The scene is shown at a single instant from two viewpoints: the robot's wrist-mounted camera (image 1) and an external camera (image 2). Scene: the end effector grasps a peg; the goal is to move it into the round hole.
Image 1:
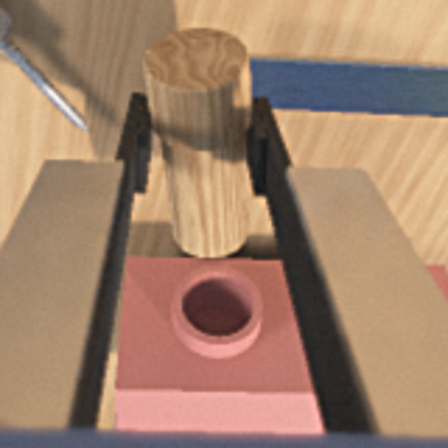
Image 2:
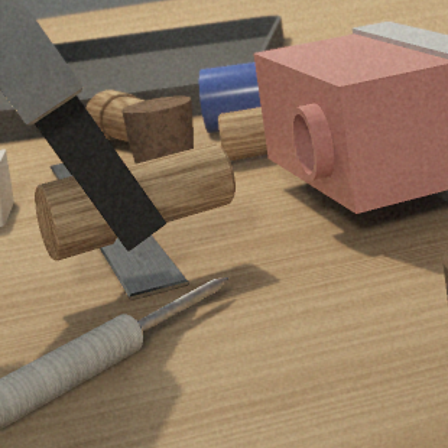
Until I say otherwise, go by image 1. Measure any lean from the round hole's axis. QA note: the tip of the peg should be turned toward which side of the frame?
Left
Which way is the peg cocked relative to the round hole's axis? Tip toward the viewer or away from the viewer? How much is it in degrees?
0°
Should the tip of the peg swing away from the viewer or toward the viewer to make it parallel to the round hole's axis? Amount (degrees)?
0°
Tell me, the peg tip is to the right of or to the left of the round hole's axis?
Left
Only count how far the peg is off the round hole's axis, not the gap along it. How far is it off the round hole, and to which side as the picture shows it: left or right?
3.2 mm to the left
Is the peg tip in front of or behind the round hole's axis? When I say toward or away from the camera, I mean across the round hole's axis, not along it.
Behind
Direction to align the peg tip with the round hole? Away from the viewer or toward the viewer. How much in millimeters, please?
Toward, 2.1 mm
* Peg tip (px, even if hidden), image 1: [211, 229]
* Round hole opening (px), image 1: [217, 303]
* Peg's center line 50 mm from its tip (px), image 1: [196, 66]
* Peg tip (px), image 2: [224, 172]
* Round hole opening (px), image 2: [303, 144]
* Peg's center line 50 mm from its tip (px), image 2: [55, 220]
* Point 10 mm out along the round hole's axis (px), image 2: [272, 151]
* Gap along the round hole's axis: 26.3 mm
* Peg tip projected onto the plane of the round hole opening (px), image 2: [307, 153]
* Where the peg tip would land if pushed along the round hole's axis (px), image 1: [206, 295]
